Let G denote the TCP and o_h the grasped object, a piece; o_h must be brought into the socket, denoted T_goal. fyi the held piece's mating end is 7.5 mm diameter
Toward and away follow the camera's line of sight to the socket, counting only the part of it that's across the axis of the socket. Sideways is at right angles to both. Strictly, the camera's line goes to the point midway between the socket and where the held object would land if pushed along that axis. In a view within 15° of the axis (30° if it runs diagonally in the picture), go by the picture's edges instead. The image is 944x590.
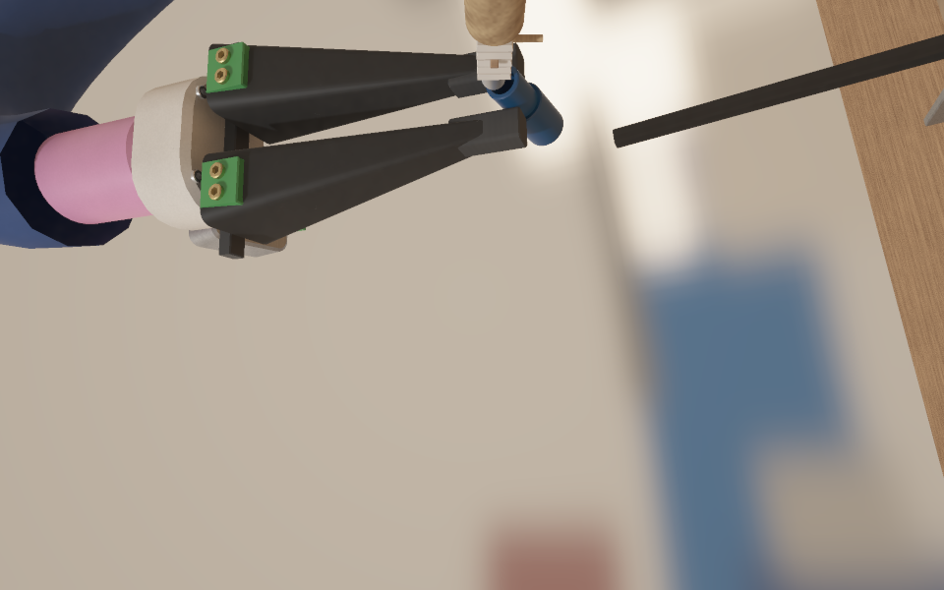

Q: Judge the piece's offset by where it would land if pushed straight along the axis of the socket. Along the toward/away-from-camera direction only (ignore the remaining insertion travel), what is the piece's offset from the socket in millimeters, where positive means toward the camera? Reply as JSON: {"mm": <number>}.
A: {"mm": -1.3}

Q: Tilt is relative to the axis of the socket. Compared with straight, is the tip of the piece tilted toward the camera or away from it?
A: The tip is tilted 18° away from the camera.

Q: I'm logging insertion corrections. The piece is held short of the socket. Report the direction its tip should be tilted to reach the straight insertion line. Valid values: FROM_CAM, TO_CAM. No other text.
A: TO_CAM

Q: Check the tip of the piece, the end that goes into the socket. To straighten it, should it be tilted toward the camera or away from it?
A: Toward the camera

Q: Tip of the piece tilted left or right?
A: Left

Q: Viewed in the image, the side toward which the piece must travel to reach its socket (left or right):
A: Right
